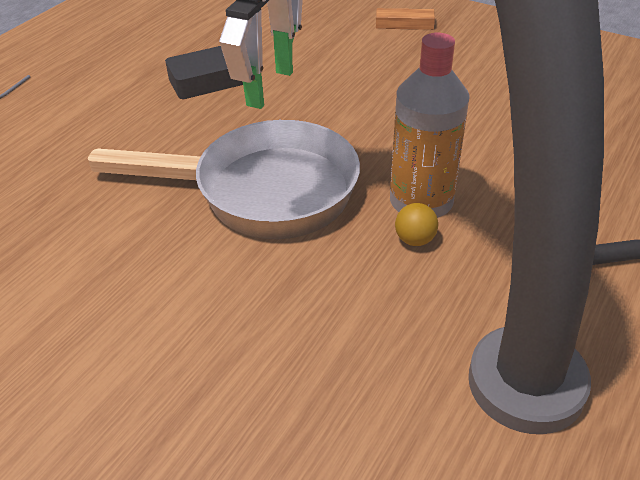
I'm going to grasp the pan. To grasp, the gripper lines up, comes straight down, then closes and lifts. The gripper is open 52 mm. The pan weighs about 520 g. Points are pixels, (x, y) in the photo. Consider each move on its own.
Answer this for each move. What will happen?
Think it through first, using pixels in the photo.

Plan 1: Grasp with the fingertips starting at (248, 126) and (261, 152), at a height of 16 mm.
Way in: clear.
The fingers overlap it by 17 mm from their tips.
Width at the pads: 10 mm
Once gripped, the pads press on it about 10° from head-on.
Weight: about 520 g
Center of mass: (270, 182), 74 mm horizontally from the middle of where it's gripped
That's more twist than the pads can resist.
Answer: It swings in the fingers, since they grip too far from its center of mass.

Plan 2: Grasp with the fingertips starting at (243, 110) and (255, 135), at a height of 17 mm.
Way in: a finger hits the pan at (261, 122).
Answer: A finger hits the pan on the way in.
